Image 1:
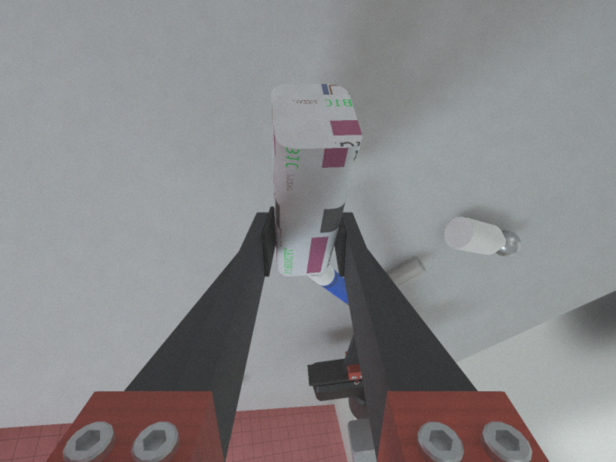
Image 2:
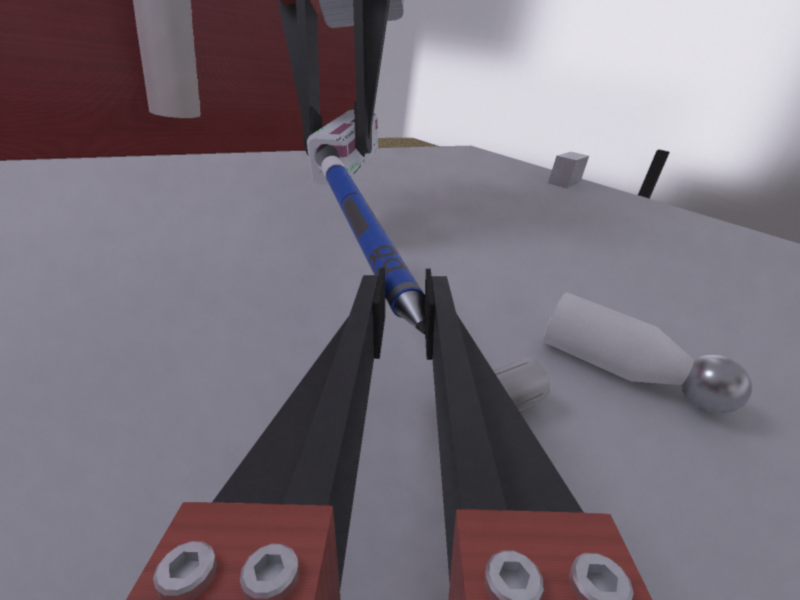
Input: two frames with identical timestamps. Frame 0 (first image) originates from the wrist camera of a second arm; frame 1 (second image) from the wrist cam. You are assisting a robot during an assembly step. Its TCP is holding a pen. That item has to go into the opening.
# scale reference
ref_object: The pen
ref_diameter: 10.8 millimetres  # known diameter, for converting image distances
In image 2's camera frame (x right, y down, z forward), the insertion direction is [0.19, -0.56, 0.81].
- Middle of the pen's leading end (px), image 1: x=315, y=267
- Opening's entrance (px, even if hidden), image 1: x=301, y=254
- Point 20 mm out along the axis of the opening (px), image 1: x=299, y=274
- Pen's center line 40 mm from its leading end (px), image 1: x=343, y=290
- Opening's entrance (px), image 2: x=326, y=157
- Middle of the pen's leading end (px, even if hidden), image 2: x=331, y=166
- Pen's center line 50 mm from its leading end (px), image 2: x=355, y=207
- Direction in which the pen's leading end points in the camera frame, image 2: [-0.32, -0.59, 0.75]
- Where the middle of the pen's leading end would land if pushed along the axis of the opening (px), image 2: x=339, y=158
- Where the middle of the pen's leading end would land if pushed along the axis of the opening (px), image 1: x=317, y=253

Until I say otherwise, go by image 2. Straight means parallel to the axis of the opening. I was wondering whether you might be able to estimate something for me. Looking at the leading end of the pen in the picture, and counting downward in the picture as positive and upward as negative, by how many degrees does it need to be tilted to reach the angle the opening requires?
+3°

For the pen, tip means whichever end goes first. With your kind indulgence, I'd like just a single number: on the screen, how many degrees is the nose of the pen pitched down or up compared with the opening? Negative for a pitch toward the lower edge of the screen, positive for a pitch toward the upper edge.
+3°

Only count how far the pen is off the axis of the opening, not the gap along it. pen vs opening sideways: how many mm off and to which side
7.3 mm, right

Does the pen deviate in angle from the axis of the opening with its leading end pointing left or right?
Left

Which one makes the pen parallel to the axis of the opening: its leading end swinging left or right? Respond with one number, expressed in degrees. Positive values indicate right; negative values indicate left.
30
